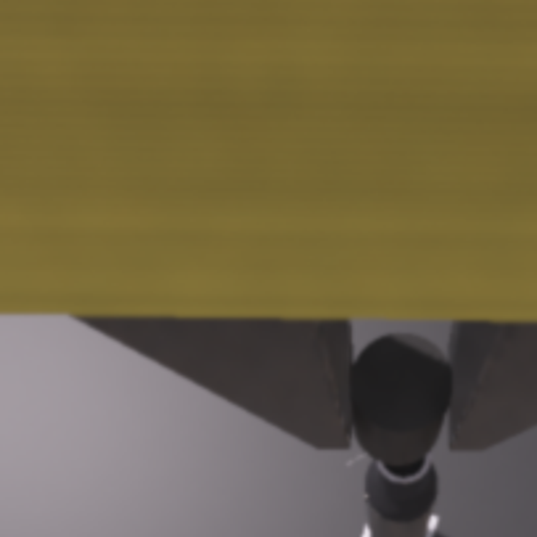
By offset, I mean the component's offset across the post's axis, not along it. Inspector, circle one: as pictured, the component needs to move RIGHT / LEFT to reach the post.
Right
